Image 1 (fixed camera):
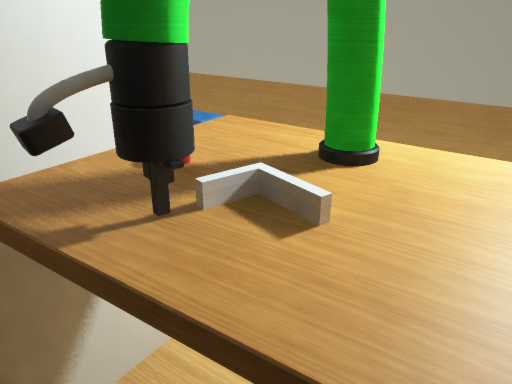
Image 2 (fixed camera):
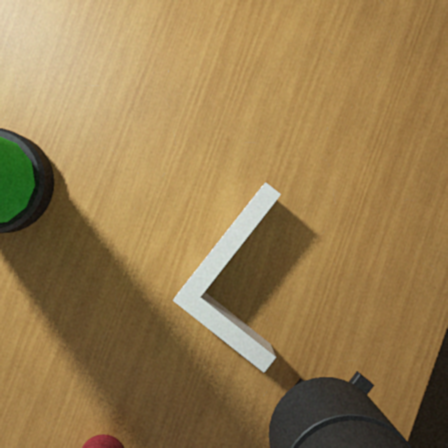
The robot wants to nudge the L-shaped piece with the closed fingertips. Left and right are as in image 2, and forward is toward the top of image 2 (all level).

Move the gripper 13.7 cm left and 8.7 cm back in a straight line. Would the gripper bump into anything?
No.
